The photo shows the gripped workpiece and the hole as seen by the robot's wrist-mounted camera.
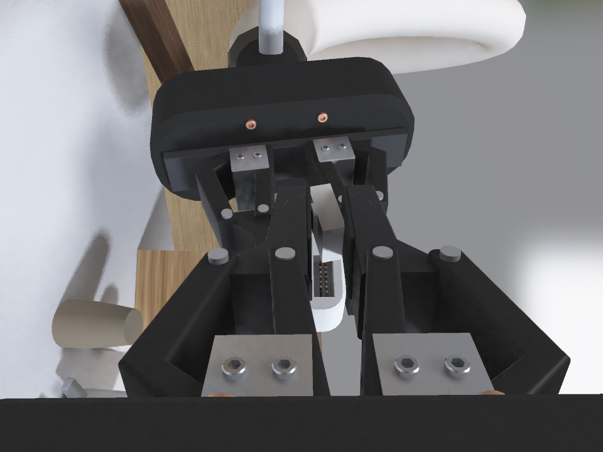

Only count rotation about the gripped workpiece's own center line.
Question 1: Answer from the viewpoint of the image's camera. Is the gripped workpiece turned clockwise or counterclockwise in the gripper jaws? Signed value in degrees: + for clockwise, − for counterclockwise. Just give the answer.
-12.2

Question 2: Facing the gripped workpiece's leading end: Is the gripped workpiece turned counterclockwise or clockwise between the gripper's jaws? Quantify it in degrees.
Clockwise, 12.2 degrees

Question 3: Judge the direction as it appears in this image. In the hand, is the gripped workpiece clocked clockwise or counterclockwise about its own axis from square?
Counterclockwise

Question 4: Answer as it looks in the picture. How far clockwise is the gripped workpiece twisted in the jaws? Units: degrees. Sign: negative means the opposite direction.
-12.2
